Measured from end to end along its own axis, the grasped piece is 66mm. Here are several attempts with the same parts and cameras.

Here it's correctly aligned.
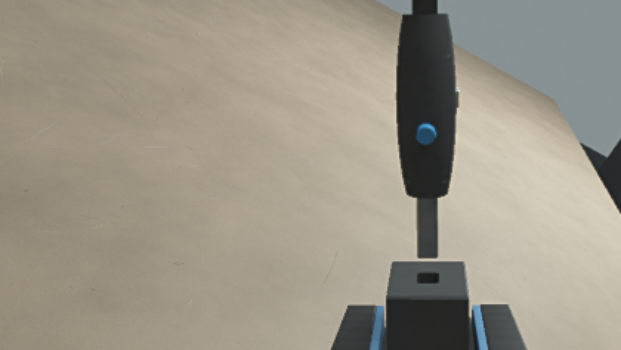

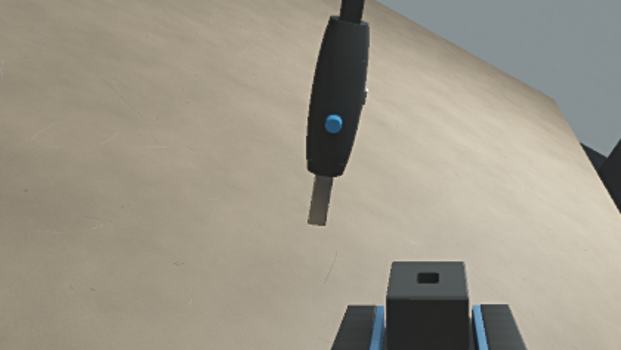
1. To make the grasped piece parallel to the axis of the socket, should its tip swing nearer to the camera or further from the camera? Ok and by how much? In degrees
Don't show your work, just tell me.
5° nearer
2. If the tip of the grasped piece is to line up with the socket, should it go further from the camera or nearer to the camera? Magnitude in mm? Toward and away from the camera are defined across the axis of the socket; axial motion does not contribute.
21.4 mm nearer
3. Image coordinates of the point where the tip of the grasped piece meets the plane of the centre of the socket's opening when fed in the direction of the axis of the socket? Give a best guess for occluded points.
(318, 241)
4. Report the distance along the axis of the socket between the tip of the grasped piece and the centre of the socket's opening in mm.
5.0 mm

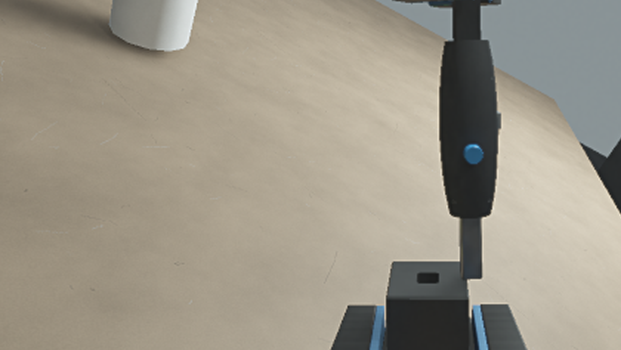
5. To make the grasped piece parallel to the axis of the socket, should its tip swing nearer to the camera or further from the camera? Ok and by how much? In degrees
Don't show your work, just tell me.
5° further
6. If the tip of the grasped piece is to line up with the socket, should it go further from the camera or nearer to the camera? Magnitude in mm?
0.6 mm nearer
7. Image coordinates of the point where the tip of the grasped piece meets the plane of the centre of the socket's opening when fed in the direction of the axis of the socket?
(471, 277)
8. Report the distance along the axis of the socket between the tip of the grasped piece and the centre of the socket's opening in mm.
0.3 mm
